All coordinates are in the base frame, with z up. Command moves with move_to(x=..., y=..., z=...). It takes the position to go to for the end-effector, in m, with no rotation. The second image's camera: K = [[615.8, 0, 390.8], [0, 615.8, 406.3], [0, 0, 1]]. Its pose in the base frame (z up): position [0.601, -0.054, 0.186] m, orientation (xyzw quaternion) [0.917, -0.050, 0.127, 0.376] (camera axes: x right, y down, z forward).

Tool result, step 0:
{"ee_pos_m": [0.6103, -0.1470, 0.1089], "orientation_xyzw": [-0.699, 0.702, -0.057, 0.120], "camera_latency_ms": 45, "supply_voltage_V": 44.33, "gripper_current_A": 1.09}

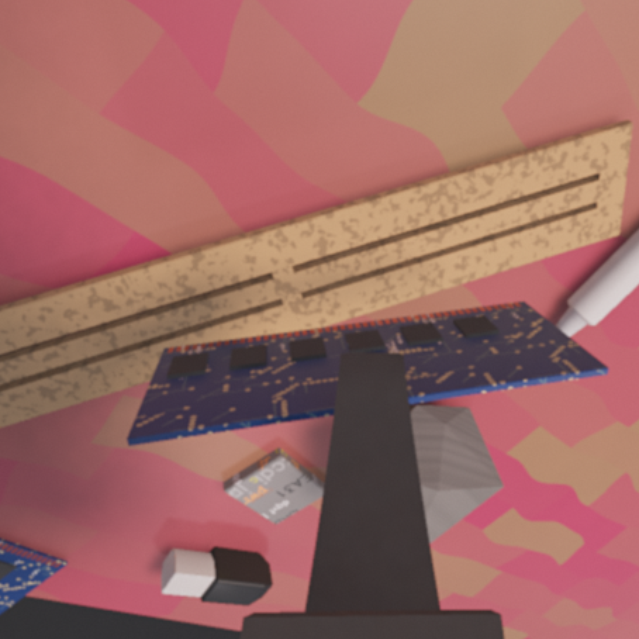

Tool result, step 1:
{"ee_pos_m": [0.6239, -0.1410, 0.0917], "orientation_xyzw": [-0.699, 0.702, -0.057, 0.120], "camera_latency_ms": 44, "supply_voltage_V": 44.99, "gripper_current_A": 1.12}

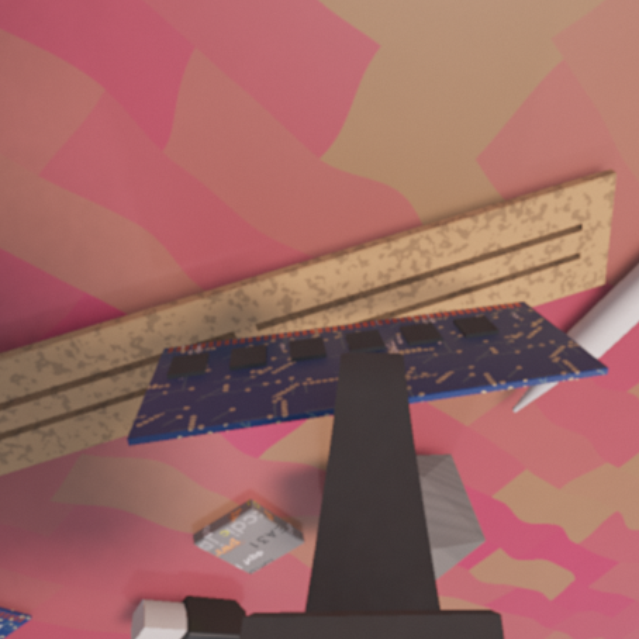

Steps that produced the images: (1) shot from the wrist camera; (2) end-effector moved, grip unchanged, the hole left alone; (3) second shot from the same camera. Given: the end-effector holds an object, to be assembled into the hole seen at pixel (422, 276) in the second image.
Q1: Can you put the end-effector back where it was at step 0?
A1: move_to(x=0.6103, y=-0.1470, z=0.1089)
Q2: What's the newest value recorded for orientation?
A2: [-0.699, 0.702, -0.057, 0.120]
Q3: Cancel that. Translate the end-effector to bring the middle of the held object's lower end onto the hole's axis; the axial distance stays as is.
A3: move_to(x=0.6476, y=-0.1367, z=0.0917)
